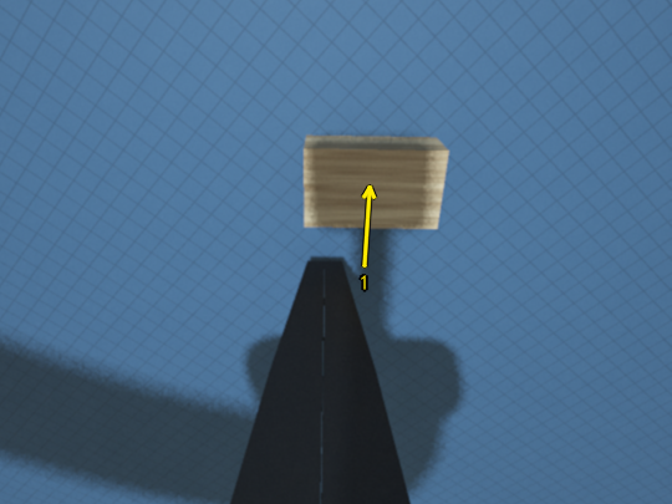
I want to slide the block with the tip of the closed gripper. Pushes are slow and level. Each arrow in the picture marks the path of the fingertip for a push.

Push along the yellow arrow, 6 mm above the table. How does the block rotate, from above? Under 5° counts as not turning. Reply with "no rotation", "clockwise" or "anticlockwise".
no rotation
